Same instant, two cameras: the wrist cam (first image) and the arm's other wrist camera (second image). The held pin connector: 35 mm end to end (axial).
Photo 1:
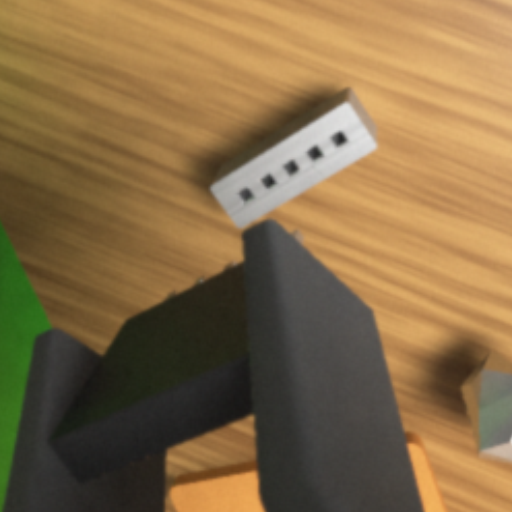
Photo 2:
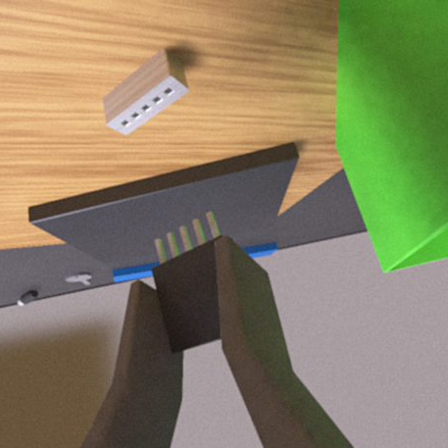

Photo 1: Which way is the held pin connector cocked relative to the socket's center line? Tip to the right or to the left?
right
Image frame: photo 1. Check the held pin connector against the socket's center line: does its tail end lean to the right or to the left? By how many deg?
3° left
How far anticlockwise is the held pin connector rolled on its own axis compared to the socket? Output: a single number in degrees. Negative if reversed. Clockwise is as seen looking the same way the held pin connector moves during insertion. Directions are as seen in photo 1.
-2
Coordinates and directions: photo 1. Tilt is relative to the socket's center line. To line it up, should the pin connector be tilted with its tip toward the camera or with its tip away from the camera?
Tilt it 2° with its tip away from the camera.
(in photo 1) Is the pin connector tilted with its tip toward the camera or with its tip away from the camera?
It's tilted 2° with its tip toward the camera.
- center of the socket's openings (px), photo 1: (290, 168)
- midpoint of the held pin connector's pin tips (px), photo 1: (233, 267)
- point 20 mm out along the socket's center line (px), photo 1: (279, 209)
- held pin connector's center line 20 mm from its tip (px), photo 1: (195, 346)
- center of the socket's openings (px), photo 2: (146, 108)
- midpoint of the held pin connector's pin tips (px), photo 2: (182, 226)
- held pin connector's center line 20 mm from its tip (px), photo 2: (200, 289)
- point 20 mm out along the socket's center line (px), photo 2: (156, 159)
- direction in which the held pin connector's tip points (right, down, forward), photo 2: [-0.27, -0.91, 0.31]
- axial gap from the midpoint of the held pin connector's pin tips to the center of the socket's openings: 43.8 mm
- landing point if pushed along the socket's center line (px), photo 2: (157, 108)
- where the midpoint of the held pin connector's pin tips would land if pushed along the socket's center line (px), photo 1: (270, 161)
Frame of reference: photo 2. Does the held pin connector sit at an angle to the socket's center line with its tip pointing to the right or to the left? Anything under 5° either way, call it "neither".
neither
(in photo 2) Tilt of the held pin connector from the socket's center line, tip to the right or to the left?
left
